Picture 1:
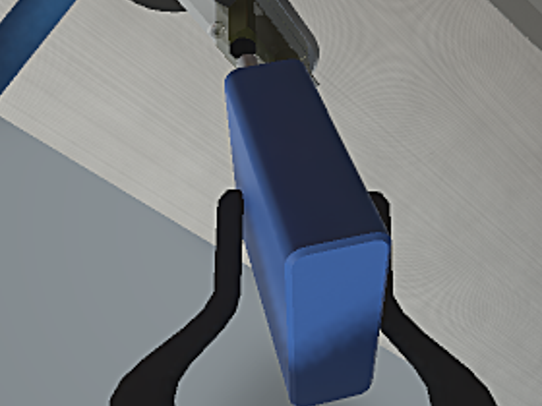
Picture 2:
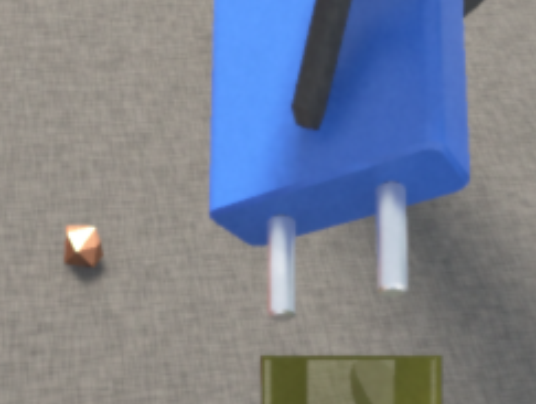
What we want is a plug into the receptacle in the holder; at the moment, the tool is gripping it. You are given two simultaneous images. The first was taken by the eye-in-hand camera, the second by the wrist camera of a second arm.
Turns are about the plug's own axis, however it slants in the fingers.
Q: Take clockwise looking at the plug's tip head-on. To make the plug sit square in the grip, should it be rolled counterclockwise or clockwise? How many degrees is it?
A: 3° counterclockwise
